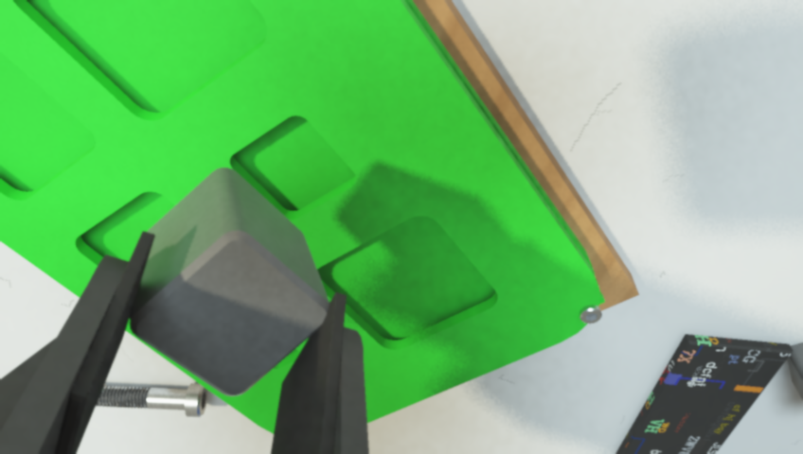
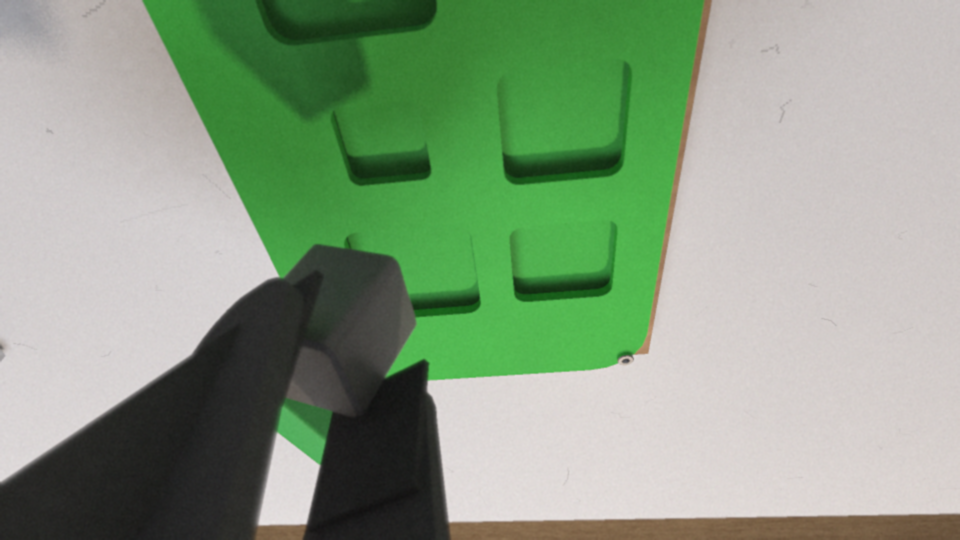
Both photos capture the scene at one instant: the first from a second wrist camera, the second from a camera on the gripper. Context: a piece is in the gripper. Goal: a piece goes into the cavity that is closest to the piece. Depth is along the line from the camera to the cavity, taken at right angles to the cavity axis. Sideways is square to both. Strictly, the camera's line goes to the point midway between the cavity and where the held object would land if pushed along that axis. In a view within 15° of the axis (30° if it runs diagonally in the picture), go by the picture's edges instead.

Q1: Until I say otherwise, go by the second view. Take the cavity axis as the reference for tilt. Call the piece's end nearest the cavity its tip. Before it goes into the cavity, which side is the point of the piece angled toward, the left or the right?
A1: It's angled toward the right.

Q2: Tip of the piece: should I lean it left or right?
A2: Left.

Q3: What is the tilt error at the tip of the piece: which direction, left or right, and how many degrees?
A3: Right, 20°

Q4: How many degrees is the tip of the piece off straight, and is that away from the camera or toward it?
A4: 8°, toward the camera

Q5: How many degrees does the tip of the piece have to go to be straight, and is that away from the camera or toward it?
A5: 8°, away from the camera

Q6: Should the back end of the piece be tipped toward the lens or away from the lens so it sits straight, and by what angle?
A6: Toward the lens, 8°

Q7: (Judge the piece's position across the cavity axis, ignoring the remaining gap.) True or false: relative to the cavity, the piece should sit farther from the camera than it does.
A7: False

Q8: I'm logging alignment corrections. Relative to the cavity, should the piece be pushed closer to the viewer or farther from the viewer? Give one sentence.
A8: It should be pushed closer to the viewer.

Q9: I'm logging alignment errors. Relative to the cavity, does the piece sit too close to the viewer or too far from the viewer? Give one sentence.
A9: It sits too far from the viewer.

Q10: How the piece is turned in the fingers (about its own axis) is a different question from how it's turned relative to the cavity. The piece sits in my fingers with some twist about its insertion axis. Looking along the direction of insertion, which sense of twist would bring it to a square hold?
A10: Counterclockwise

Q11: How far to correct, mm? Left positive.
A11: 3 mm

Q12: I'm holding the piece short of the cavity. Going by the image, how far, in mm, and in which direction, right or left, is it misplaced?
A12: 3 mm, right
